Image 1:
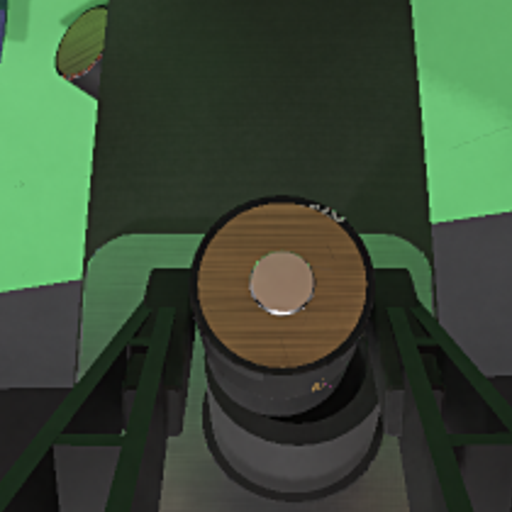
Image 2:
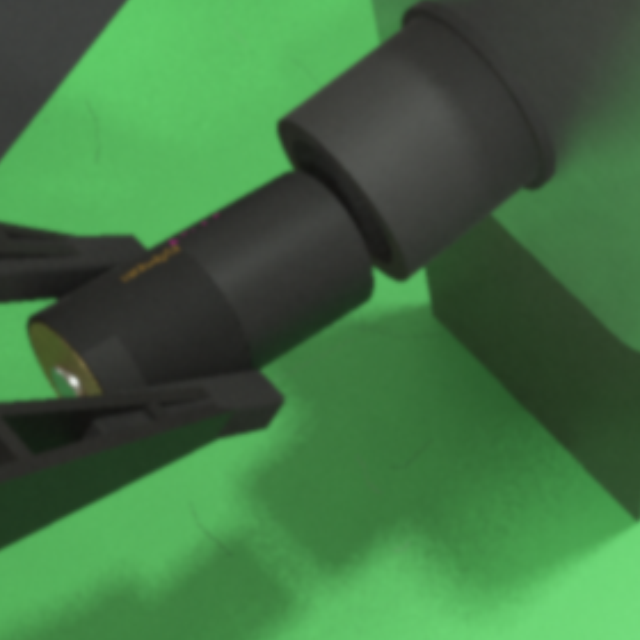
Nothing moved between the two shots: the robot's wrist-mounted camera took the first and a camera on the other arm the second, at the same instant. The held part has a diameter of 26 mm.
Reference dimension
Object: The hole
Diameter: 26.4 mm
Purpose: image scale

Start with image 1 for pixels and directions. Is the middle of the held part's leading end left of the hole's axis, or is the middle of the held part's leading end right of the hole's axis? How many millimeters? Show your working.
Tip at (278, 345), hole at (297, 357)
Gap along the axis ≈ 6.4 mm
Pushed straight in, it lands at (277, 359)
Its miss has a component of 19.4 px left
Scale that way ≈ 5.36 px/mm
Offset = 19.4 / 5.36 = 3.6 mm
Final answer: Left, 3.6 mm
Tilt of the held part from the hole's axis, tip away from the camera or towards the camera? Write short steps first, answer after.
If it were straight, the held part would be seen about 24° from end-on
It's seen about 10° from end-on
Its rear end leans 24 - 10 = 14° towards the camera, so its tip points away from the camera
Final answer: Away
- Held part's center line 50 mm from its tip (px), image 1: (282, 283)
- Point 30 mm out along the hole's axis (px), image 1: (302, 284)
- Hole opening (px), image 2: (342, 202)
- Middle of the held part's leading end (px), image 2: (326, 237)
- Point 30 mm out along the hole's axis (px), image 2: (204, 308)
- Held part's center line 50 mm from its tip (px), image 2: (74, 388)
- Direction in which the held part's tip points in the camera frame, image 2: [0.70, -0.52, 0.49]
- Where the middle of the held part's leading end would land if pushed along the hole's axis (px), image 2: (355, 215)
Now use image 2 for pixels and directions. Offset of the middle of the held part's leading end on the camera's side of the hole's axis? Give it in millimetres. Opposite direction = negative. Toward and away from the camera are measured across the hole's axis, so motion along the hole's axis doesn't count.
+2.0
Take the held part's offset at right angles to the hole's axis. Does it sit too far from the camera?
No.
